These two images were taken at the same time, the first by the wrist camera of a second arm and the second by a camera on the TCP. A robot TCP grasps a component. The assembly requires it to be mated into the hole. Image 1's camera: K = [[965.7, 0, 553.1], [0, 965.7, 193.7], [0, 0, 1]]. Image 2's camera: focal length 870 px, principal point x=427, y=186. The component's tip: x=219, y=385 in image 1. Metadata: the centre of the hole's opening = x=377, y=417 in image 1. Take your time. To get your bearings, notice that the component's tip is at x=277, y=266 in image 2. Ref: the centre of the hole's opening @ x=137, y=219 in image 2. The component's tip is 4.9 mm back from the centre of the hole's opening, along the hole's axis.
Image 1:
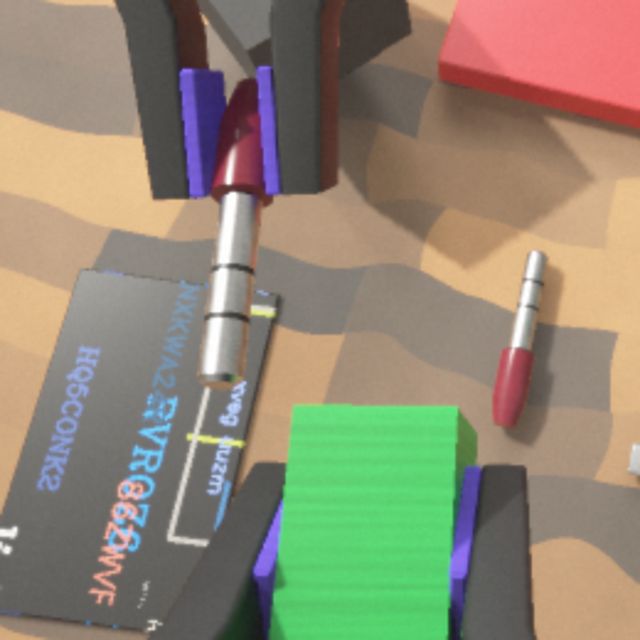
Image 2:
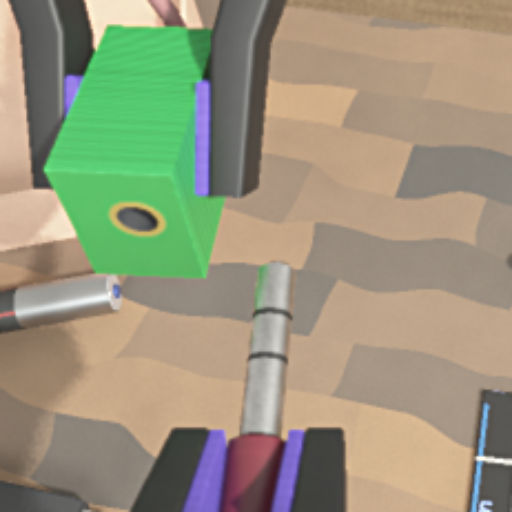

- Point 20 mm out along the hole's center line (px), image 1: x=387, y=274
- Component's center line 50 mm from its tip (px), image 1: x=255, y=88
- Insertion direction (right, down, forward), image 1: [-0.01, 0.94, -0.34]
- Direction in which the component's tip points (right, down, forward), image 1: [0.04, 0.89, -0.45]
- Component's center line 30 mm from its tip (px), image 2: x=259, y=444
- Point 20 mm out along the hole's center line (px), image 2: x=103, y=322
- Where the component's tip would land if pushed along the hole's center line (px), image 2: x=282, y=243
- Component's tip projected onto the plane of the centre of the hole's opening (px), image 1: x=215, y=420
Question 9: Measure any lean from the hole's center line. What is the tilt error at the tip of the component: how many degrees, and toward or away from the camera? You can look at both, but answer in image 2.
5° toward the camera
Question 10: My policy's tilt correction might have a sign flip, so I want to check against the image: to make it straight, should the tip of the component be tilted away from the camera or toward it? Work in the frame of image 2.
The tip should be tilted away from the camera.
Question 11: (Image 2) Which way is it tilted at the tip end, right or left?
left
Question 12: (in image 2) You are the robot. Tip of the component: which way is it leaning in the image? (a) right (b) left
b
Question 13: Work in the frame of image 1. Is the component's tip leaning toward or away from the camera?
It's leaning toward the camera.
